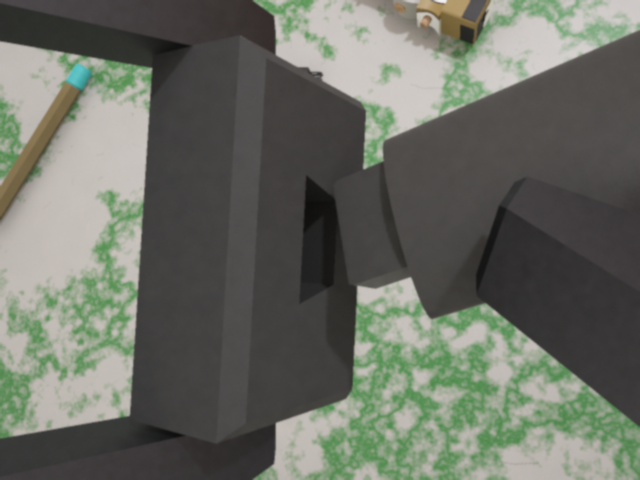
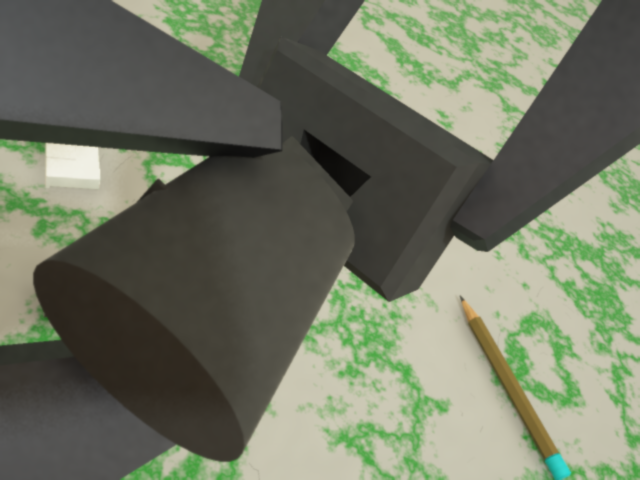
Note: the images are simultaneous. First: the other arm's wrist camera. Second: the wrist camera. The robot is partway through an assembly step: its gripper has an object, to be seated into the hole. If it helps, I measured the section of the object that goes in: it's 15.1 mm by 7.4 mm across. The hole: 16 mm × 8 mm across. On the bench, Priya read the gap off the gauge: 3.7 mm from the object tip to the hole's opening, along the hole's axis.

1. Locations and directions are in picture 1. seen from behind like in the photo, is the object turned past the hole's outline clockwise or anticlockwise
clockwise

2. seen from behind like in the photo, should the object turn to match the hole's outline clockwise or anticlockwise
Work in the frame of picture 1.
anticlockwise
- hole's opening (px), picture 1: [319, 241]
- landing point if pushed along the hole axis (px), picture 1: [328, 242]

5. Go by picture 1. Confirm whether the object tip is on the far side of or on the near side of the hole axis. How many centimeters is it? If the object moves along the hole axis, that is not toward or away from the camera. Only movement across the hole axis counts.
0.20 cm to the far side
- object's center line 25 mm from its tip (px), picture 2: [256, 239]
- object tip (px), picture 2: [309, 181]
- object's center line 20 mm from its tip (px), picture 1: [506, 186]
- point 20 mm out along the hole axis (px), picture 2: [257, 169]
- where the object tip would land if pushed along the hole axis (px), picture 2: [320, 181]

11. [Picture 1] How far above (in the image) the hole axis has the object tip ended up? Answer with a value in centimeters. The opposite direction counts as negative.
-0.02
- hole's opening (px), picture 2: [325, 171]
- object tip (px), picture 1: [352, 243]

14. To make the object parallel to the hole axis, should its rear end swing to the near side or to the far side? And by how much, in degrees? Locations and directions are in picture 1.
9 degrees to the near side

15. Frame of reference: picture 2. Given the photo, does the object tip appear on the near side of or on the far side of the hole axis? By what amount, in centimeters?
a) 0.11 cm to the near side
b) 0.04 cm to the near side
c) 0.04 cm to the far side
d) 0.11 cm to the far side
d

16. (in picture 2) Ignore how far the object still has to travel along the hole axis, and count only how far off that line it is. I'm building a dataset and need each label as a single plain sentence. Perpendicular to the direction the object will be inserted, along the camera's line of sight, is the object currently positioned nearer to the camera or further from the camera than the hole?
It is positioned further from the camera.
